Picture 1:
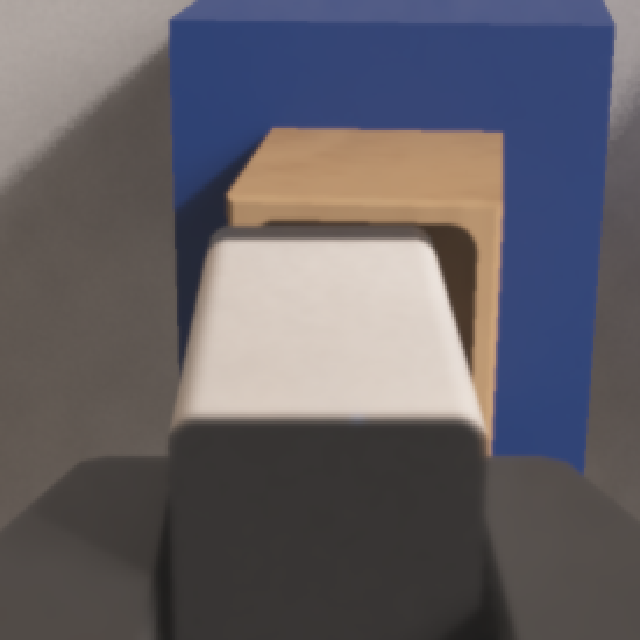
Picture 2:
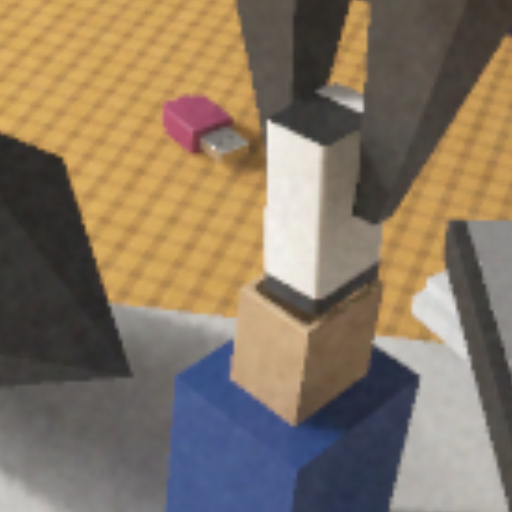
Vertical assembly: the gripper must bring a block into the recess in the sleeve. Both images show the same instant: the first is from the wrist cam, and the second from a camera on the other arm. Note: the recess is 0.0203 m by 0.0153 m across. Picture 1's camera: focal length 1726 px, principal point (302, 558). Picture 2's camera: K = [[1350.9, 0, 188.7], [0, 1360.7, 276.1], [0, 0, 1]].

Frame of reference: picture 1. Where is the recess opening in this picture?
(361, 368)

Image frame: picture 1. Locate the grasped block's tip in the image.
(319, 370)

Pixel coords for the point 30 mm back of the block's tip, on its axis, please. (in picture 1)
(325, 549)

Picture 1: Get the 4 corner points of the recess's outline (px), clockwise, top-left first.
(248, 218), (479, 224), (467, 510), (252, 502)

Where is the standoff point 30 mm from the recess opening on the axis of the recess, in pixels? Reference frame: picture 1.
(318, 542)

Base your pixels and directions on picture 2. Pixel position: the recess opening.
(313, 284)

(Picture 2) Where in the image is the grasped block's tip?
(322, 280)

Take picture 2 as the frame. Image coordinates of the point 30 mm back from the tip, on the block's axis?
(328, 148)

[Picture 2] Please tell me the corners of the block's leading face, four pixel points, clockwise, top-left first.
(261, 286), (326, 245), (381, 274), (317, 318)

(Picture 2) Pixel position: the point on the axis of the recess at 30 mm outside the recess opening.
(332, 161)

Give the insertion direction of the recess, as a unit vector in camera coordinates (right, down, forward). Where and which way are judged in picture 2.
[-0.06, 0.76, 0.65]

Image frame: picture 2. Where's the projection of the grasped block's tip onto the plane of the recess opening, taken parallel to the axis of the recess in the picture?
(320, 292)

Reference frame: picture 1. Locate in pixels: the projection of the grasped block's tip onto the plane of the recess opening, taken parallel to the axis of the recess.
(324, 355)

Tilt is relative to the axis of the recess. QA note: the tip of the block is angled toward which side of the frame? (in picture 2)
Right

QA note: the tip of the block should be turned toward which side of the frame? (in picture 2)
Left

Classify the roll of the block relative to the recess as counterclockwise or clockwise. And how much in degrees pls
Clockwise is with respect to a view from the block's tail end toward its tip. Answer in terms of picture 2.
0°

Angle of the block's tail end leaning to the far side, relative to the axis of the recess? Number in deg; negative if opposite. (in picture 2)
3

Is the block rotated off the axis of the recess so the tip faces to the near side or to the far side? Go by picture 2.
Near side

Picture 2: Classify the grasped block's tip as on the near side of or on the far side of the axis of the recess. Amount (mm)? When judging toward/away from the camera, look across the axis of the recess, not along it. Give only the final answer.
Near side, 2.2 mm
